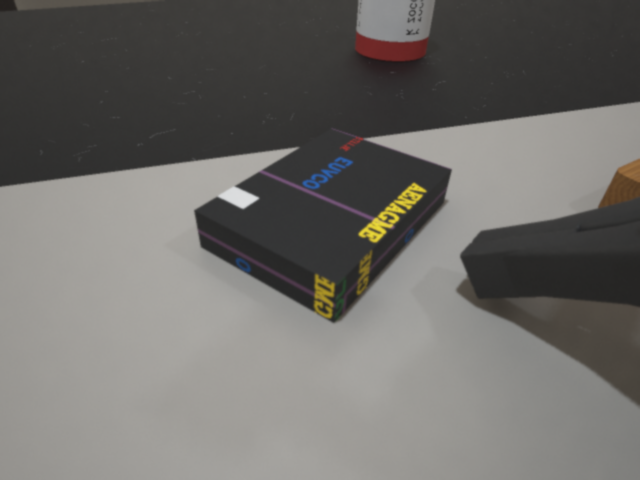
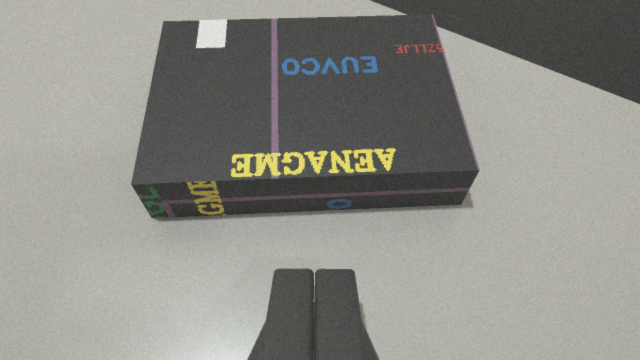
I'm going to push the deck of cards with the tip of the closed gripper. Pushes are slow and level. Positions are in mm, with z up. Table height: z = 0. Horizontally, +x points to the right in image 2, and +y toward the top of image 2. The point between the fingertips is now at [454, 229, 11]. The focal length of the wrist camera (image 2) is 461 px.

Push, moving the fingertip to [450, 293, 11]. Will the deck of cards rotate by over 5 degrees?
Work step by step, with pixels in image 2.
The push goes from [314, 301] to [302, 99].
In image 2, it goes mostly up.
The center of mass is at [303, 107]. Projected to the push's height, it's at [303, 102].
The push's line passes through the center of mass.
Pushing up, through the center of mass, slides it with almost no turn.
Answer: No.

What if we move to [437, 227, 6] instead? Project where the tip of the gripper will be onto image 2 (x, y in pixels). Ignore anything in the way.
[243, 316]
